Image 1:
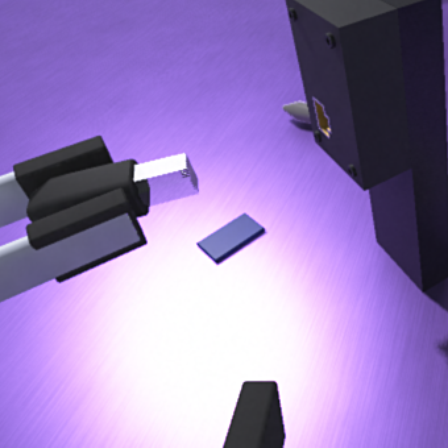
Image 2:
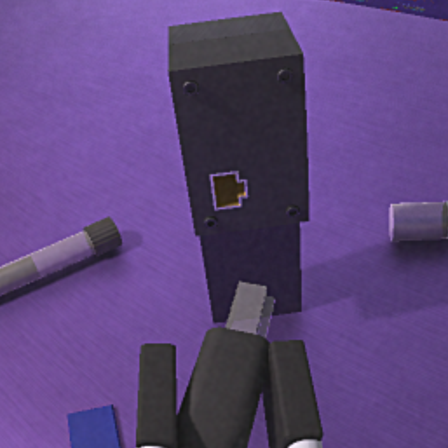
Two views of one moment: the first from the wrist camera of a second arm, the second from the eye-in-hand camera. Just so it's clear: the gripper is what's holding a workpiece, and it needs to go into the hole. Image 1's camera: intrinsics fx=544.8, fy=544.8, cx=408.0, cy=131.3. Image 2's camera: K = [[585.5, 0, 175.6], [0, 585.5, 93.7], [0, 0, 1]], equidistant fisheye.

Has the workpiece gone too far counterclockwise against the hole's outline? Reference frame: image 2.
No
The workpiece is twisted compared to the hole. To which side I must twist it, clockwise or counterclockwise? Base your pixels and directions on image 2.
Counterclockwise
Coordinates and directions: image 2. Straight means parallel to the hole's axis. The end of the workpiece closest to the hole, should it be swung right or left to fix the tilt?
It should be swung left.
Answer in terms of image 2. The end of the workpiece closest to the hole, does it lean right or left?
It leans right.
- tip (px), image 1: (192, 173)
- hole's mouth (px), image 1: (321, 117)
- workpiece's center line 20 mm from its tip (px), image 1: (123, 191)
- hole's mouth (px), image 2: (226, 191)
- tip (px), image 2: (251, 298)
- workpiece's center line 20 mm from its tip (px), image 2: (232, 366)
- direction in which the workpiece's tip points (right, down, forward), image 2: [0.29, -0.50, 0.82]
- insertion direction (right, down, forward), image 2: [0.00, -0.45, 0.89]
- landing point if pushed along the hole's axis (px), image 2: (235, 188)
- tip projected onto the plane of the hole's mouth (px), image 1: (324, 120)
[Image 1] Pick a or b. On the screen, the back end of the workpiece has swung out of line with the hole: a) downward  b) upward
b
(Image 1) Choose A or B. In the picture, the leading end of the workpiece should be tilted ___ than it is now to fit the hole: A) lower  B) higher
B
